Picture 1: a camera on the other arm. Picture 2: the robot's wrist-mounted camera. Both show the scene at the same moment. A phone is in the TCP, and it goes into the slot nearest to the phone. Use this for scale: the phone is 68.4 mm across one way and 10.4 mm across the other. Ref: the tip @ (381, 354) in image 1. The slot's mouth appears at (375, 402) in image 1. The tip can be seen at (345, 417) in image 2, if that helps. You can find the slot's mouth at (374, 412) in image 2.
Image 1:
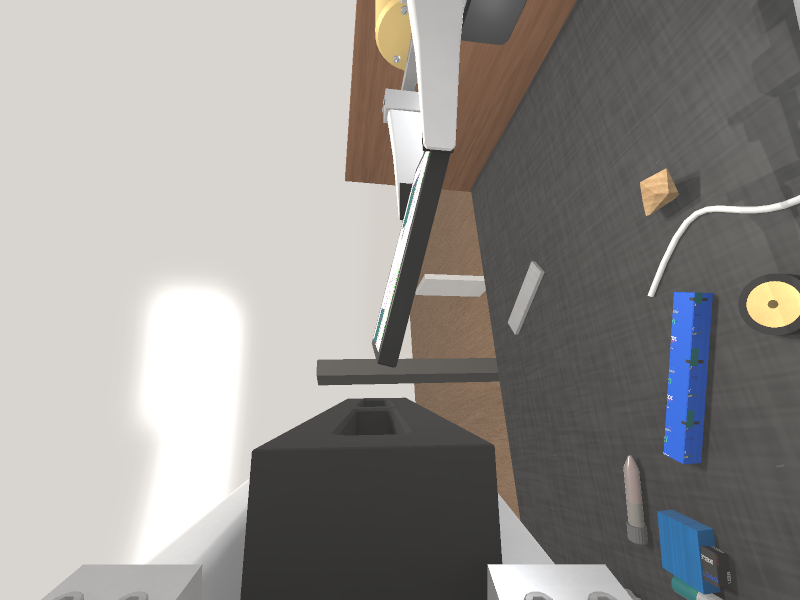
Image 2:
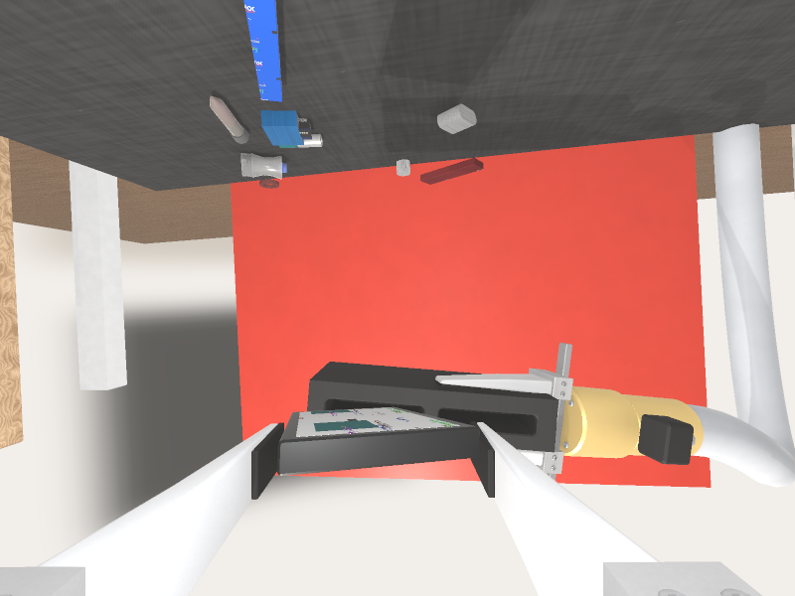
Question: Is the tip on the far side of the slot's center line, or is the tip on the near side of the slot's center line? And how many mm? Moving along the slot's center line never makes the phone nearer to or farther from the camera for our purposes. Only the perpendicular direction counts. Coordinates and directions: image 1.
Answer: Far side, 17.9 mm
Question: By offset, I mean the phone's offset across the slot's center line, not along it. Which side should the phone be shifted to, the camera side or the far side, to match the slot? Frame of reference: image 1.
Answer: The camera side, 17.9 mm.
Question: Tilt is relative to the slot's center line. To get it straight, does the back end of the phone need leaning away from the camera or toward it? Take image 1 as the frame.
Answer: Away from the camera
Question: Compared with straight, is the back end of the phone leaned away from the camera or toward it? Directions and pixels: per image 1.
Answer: Toward the camera
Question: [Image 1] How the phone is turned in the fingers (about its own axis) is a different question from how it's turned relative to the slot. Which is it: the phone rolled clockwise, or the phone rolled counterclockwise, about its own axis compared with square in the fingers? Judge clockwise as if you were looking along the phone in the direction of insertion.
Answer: Counterclockwise
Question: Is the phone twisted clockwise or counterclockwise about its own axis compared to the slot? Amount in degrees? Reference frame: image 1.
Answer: Counterclockwise, 5 deg
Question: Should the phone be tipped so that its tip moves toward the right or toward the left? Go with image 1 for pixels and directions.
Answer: Its tip should move toward the right.
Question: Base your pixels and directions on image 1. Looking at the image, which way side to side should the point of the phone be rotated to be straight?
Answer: Right
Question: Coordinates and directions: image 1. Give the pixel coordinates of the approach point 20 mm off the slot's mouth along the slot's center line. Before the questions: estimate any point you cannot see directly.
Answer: (375, 363)
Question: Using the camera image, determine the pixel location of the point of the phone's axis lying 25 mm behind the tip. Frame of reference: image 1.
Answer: (392, 313)
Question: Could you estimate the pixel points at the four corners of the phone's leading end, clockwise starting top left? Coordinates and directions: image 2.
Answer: (292, 413), (394, 408), (394, 421), (292, 427)
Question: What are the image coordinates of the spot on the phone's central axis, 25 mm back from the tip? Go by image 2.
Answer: (350, 421)
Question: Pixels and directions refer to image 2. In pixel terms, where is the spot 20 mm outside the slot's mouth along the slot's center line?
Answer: (372, 422)
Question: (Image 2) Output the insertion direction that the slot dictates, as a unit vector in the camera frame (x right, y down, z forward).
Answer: [0.00, 0.01, 1.00]
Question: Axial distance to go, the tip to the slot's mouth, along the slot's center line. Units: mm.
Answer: 26.2 mm
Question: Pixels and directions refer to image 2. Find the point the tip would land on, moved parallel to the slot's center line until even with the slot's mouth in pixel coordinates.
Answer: (350, 405)
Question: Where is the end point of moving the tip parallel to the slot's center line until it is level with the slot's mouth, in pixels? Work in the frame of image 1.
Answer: (381, 400)
